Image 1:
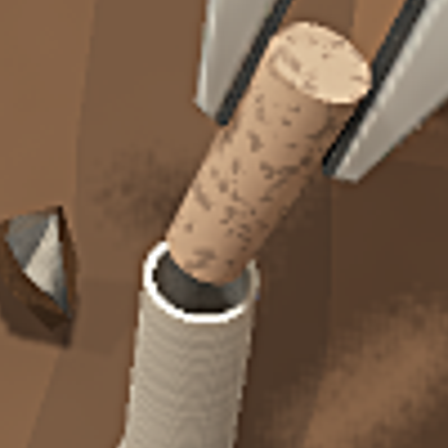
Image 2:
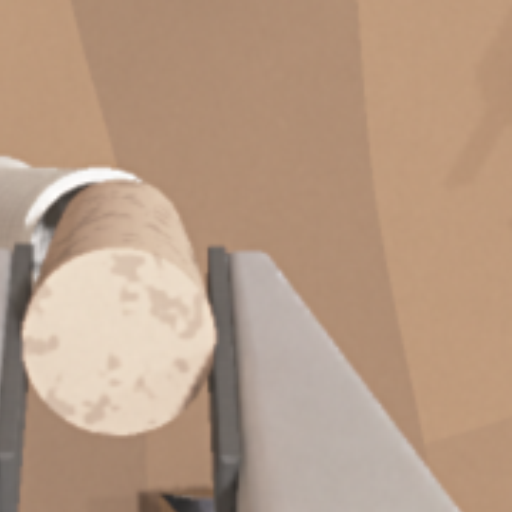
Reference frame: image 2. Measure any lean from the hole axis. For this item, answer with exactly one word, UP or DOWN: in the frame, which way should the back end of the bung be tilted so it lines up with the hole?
UP

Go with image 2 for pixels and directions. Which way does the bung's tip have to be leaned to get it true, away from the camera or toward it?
Toward

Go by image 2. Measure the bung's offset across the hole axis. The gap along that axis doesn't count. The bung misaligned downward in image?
No
